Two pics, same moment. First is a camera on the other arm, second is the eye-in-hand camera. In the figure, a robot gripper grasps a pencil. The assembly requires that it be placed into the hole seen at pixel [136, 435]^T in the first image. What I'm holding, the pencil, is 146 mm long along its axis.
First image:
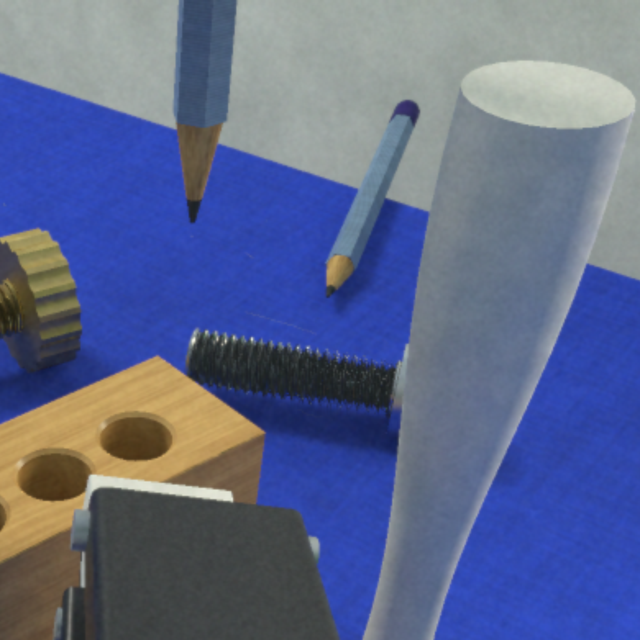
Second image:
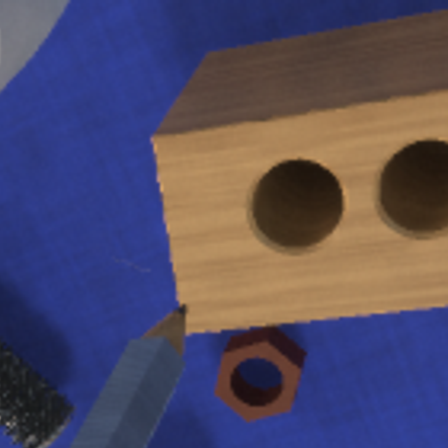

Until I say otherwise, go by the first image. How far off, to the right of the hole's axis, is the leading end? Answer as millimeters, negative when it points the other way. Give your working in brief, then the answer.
Leading end at (192, 222), hole at (136, 435)
Gap along the axis ≈ 46.4 mm
Pushed straight in, it lands at (179, 427)
Its miss has a component of 42.9 px to the right
Scale that way ≈ 4.8 px/mm
Offset = 42.9 / 4.8 = 8.9 mm
So: 8.9
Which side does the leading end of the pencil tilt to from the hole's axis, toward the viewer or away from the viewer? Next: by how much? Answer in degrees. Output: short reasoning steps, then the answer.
If it were straight, the pencil would be seen about 63° from end-on
It's seen about 65° from end-on
Its tail end leans 65 - 63 = 2° away from the viewer, so its leading end points toward the viewer
So: Toward, 2°
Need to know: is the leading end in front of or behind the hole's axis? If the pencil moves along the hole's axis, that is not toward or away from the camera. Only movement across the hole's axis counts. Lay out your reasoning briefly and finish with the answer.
The first image: leading end at (192, 222), hole at (136, 435)
The second image: leading end at (183, 307), hole at (296, 206)
Let g be the gap along the axis, d the offset away from the first image's camera, and s the offset to the right in the first image
s ≈ 8.9 mm
In the first image it looks 38.7 mm out along the axis: 0.79 g + 0.61 d - 0.01 s = 38.7
In the second image it looks 18.6 mm out along the axis: 0.37 g + 0.91 d - 0.18 s = 18.6
Solving: g = 46.6 mm, d = 3.3 mm
So: Behind
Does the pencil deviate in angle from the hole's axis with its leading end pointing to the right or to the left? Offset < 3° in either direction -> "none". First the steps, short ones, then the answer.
Leading end at (192, 222)
30 mm back along its center line: (204, 49)
If it were straight, that would be at (203, 51)
The difference has a component of 0.9 px to the right
At about 6.14 px/mm, that's 0.9 / 6.14 = 0.1 mm
Its tail end leans asin(0.1 / 30) = 0° that way
So: none
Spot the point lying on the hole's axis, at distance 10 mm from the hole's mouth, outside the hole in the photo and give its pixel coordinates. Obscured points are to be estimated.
(137, 396)
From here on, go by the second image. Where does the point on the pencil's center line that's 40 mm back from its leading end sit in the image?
(113, 438)
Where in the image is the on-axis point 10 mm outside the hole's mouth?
(286, 228)
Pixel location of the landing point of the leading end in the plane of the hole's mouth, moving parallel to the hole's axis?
(240, 194)
